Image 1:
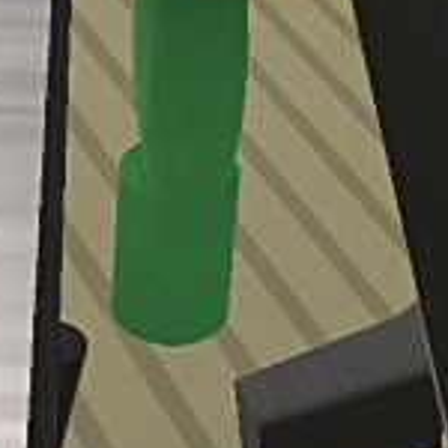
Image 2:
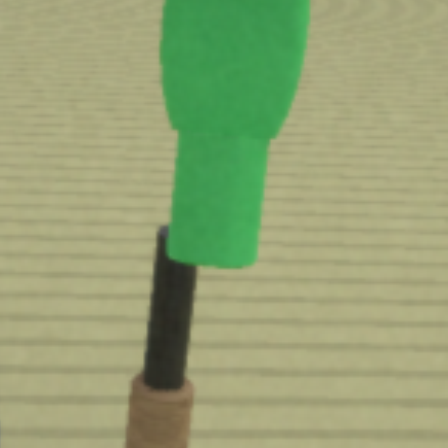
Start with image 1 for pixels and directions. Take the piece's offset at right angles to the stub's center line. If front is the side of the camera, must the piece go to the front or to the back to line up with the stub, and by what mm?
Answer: To the front, 6.7 mm.
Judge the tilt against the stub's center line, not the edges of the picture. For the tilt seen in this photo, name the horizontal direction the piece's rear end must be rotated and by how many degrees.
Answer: Right, 9°
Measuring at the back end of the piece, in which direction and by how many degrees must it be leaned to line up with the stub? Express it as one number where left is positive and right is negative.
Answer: -9°
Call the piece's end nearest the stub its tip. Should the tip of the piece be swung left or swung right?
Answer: It should be swung left.
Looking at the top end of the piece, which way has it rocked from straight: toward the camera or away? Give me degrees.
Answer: Toward the camera, 4°
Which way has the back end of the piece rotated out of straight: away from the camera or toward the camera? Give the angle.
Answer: Toward the camera, 4°
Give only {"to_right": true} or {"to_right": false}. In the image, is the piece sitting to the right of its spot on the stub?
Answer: {"to_right": true}
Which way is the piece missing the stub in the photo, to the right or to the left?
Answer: It's missing it to the right.
